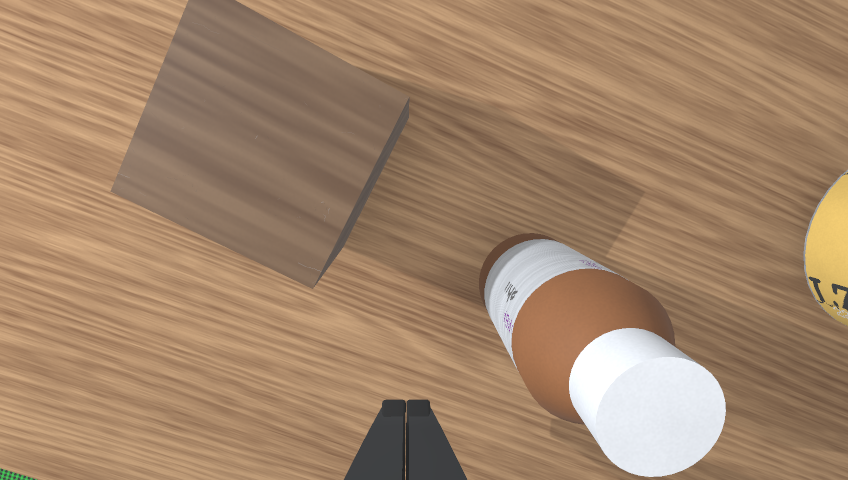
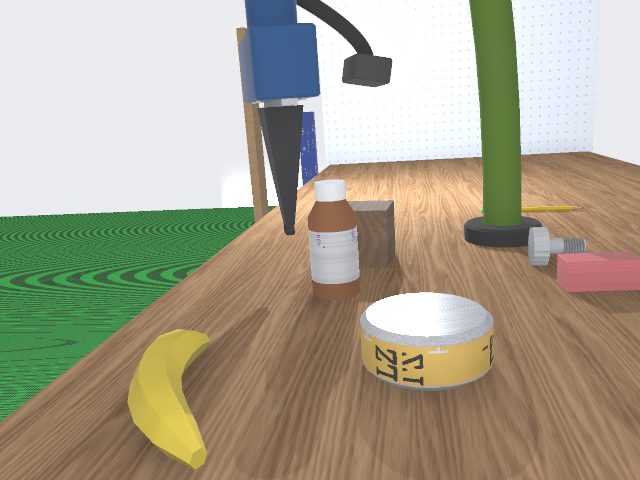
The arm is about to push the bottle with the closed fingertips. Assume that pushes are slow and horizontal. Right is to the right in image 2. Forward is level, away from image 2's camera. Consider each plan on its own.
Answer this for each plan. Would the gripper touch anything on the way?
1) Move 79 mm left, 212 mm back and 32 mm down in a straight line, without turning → Yes
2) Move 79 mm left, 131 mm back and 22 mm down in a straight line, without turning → No
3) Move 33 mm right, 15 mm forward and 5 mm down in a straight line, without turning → No
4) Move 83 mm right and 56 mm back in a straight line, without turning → Yes
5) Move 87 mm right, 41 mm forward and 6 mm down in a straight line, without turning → Yes
